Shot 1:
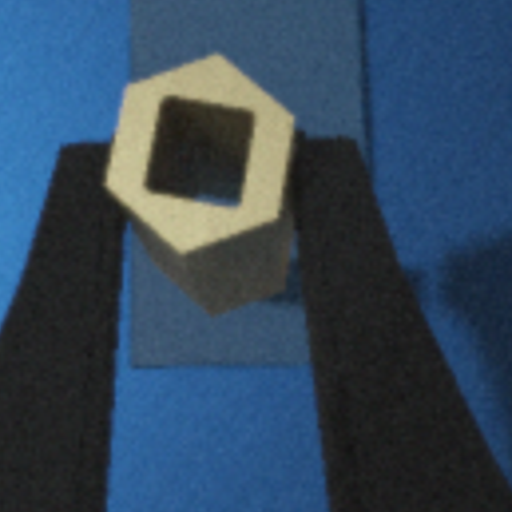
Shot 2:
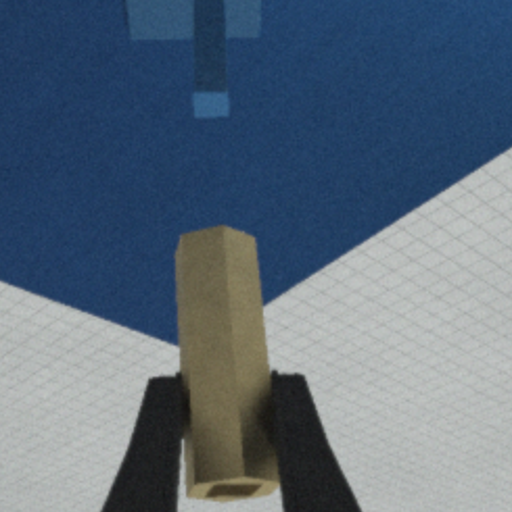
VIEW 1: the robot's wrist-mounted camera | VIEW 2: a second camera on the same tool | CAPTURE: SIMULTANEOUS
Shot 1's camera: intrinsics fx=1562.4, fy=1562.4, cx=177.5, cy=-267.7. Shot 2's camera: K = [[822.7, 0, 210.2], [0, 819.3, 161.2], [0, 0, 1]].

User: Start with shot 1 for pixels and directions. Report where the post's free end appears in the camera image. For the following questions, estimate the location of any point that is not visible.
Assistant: [225, 262]
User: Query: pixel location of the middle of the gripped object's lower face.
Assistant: [225, 239]
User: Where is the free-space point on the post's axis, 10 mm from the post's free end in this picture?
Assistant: [225, 259]
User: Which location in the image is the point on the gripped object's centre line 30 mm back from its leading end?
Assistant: [206, 172]
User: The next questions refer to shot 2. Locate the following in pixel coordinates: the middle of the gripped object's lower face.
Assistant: [214, 245]
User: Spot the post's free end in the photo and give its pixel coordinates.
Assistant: [211, 105]
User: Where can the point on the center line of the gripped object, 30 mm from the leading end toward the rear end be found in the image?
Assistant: [228, 433]
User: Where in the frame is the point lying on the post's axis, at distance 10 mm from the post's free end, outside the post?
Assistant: [211, 145]
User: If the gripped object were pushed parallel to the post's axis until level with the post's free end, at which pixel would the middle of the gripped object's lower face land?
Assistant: [211, 109]
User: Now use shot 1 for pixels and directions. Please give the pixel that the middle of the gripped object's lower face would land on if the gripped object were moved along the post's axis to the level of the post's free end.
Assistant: [223, 250]
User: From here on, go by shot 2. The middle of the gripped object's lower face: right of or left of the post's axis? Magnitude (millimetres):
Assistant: Right, 0.2 mm
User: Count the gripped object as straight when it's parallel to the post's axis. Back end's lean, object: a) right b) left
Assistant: a
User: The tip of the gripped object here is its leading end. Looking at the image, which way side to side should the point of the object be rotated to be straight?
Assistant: Right
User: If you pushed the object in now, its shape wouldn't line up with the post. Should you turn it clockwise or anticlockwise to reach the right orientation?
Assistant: Turn it anticlockwise.
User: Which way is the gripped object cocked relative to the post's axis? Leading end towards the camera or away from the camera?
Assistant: Towards
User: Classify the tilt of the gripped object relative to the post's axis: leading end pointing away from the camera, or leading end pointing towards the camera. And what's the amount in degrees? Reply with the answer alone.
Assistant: Towards, 6°
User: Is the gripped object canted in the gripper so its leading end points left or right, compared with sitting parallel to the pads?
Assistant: Left
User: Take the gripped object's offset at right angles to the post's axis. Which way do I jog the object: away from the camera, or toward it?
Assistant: toward
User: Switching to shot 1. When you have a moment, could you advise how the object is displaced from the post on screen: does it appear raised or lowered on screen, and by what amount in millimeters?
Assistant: Raised, 1.2 mm
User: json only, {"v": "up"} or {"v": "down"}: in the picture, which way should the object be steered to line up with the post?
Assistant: {"v": "down"}
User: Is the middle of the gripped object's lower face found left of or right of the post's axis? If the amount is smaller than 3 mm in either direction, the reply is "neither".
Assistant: neither
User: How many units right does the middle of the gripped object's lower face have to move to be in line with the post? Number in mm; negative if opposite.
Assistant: 0.2
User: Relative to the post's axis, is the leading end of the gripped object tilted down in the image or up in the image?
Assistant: Down
